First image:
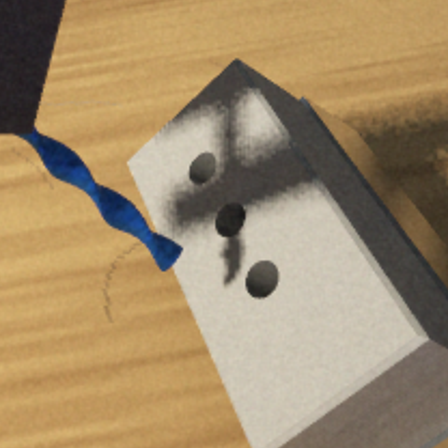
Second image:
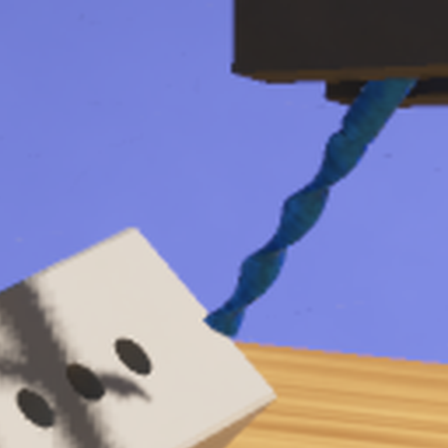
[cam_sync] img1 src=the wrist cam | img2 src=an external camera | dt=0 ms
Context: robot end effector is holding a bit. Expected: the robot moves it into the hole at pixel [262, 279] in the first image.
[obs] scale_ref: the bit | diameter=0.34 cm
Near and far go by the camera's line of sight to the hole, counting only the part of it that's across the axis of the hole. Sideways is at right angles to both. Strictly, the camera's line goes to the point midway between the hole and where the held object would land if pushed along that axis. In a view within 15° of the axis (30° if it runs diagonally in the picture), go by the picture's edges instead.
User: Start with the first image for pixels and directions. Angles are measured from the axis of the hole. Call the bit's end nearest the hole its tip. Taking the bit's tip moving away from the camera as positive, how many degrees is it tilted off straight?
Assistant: -8°
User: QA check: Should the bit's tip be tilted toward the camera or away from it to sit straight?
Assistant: The tip should be tilted 8° away from the camera.
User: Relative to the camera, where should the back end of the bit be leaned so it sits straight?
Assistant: Toward the camera
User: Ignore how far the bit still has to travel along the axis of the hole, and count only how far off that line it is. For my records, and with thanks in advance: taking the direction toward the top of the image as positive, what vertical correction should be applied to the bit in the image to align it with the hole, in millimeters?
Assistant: +2.7 mm
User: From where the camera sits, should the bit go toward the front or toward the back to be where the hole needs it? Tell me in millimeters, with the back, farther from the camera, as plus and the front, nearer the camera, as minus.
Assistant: -2.9 mm
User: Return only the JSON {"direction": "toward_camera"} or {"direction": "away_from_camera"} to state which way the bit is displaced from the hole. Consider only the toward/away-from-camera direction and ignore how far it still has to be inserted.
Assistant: {"direction": "away_from_camera"}
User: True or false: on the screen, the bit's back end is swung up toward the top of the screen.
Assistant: True
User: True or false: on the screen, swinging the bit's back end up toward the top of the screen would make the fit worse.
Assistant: True
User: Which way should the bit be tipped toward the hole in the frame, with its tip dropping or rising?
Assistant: rising
